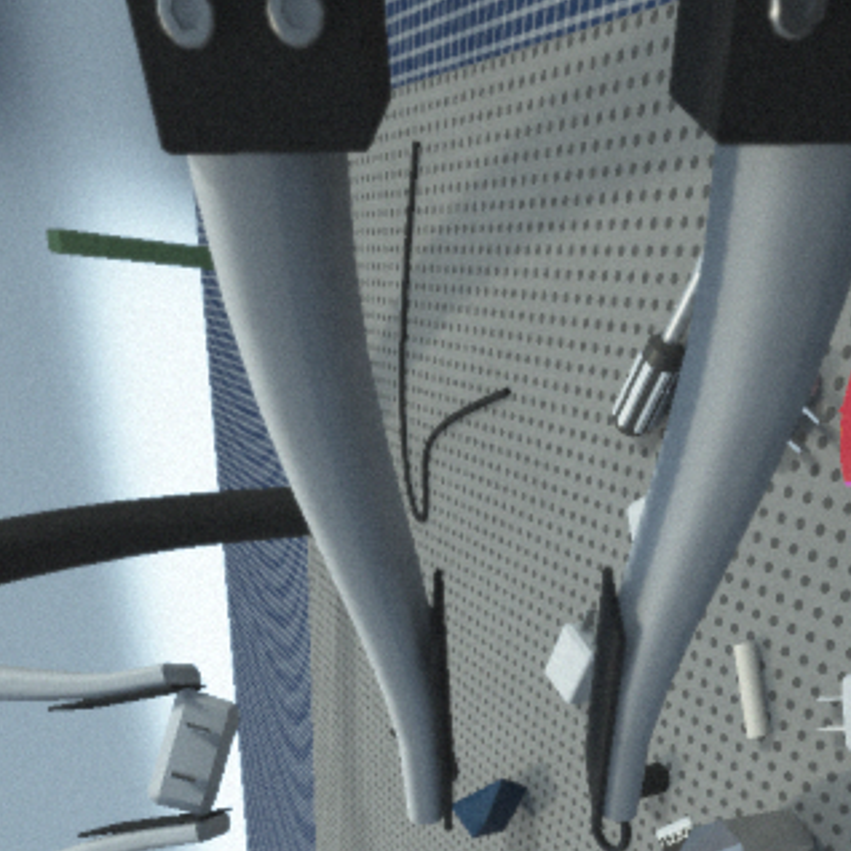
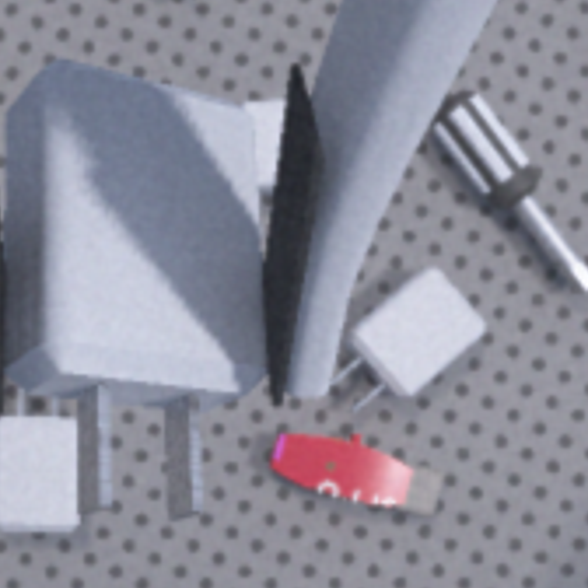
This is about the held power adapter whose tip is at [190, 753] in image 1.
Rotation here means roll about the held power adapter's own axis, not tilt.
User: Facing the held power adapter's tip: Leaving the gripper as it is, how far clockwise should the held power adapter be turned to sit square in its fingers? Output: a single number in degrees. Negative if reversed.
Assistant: -26
